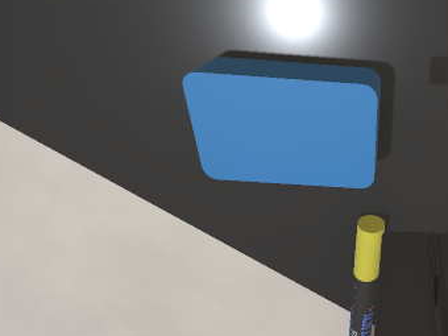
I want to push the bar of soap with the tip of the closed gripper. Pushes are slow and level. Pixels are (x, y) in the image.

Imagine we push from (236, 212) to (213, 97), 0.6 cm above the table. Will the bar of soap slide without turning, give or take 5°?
No
